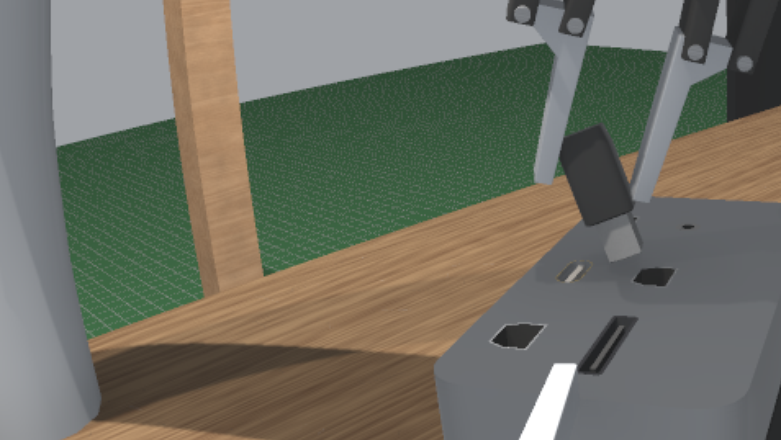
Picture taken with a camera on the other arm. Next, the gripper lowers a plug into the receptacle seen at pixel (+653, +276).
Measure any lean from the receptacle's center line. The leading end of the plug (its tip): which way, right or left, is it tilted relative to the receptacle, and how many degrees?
Right, 19°
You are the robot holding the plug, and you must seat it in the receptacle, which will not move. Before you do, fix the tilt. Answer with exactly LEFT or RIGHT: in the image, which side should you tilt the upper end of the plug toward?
RIGHT
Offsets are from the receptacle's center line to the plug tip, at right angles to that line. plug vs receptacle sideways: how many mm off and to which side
8.1 mm, left
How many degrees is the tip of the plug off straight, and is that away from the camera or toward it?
9°, toward the camera
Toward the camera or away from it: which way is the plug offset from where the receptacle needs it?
Away
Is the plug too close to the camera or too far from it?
Too far
